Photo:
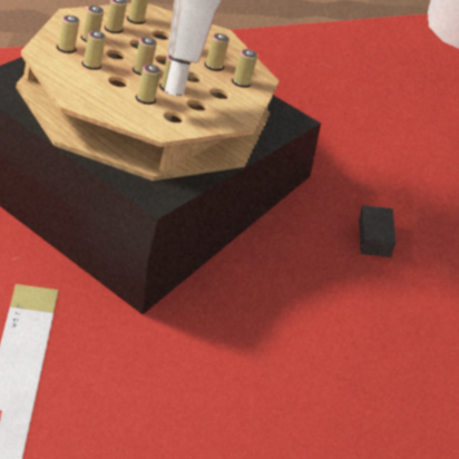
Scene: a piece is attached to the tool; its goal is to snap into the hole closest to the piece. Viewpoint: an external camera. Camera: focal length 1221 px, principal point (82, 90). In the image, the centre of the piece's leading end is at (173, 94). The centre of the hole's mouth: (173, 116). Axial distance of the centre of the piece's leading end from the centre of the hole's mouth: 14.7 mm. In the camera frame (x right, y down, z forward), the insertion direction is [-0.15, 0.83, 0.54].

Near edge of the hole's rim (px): (172, 122)
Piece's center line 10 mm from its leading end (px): (177, 77)
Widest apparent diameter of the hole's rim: 20 px
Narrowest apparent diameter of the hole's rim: 11 px
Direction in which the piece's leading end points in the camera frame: [-0.21, 0.97, 0.14]
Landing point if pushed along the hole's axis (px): (168, 116)
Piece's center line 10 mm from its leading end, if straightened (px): (177, 79)

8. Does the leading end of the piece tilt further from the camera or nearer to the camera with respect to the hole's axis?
Nearer

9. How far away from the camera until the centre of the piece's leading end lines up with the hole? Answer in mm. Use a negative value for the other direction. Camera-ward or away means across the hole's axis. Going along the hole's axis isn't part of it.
0.6
